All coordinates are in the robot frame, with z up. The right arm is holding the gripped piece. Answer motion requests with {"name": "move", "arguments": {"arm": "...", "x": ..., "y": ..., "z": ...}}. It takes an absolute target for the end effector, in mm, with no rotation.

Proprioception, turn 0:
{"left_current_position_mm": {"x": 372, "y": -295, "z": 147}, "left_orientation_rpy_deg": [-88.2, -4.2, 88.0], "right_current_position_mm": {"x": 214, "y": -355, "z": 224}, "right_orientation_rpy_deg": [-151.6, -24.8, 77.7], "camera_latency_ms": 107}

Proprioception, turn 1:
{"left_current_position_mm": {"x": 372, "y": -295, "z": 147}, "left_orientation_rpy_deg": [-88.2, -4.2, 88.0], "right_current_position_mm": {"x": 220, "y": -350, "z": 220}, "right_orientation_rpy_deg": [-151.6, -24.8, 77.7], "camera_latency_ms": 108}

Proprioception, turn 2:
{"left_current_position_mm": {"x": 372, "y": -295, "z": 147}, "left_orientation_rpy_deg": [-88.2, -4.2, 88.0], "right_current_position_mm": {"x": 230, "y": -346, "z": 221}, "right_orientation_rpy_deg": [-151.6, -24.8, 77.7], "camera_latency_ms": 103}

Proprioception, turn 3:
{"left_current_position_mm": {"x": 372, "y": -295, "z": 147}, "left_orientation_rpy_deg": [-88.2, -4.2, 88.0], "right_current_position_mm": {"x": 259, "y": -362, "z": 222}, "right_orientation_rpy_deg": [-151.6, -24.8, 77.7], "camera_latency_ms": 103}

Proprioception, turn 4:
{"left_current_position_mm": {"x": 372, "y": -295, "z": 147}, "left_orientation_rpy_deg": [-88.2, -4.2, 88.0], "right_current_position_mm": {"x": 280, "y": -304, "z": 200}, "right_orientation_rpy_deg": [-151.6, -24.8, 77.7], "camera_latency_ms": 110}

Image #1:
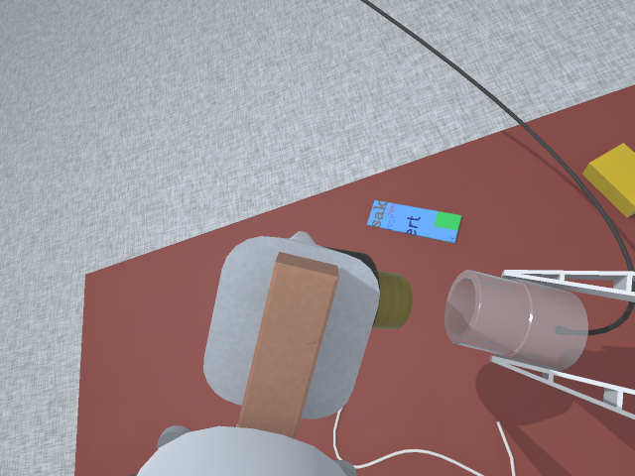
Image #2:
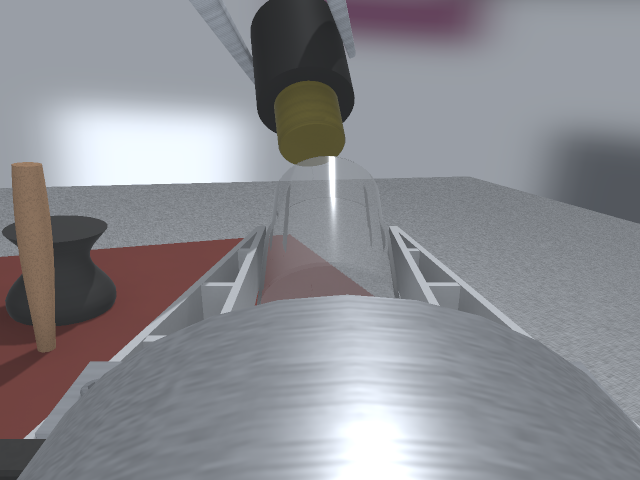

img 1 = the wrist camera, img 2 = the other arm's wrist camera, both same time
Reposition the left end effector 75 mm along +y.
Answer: {"name": "move", "arguments": {"arm": "left", "x": 372, "y": -220, "z": 147}}
